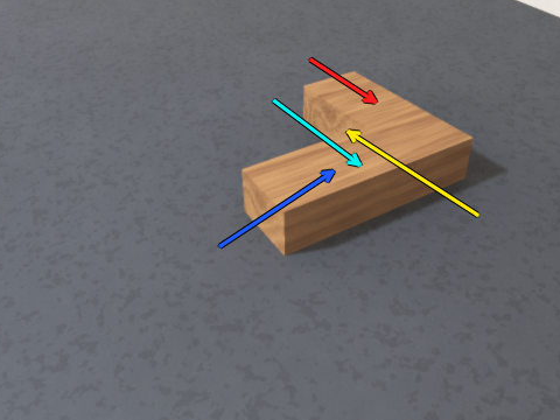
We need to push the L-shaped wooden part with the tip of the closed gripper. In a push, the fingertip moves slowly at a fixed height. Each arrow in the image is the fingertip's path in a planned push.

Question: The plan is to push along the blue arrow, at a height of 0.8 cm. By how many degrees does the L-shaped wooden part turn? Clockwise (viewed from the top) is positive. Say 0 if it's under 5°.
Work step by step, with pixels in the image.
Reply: The push goes from (220, 246) to (332, 171).
In the image, it goes mostly right.
The center of mass is at (358, 151).
The push's line passes through the center of mass.
Pushing right, through the center of mass, slides it with almost no turn.
Answer: 0
